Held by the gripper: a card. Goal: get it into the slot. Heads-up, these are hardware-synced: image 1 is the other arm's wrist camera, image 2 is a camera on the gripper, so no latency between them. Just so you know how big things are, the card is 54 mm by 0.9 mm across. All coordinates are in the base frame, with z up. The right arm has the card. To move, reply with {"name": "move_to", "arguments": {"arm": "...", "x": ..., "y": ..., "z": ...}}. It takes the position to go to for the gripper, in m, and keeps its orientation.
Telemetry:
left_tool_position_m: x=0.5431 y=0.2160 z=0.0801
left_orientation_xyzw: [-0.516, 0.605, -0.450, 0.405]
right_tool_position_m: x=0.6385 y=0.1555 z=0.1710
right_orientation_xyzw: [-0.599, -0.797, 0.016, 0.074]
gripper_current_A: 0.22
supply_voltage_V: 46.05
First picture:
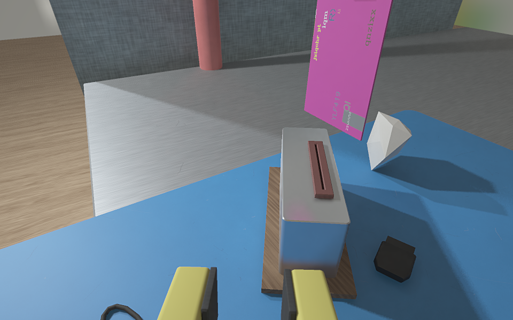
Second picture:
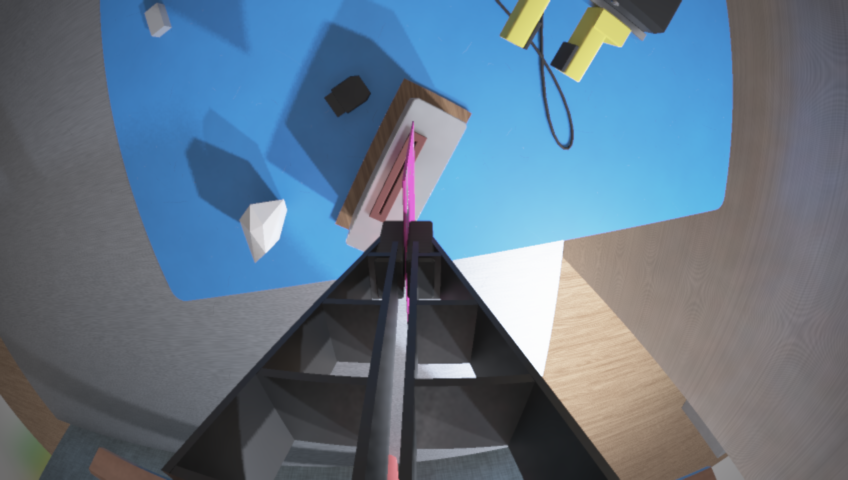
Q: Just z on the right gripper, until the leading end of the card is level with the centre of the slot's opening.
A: {"name": "move_to", "arguments": {"arm": "right", "x": 0.6385, "y": 0.1555, "z": 0.1303}}
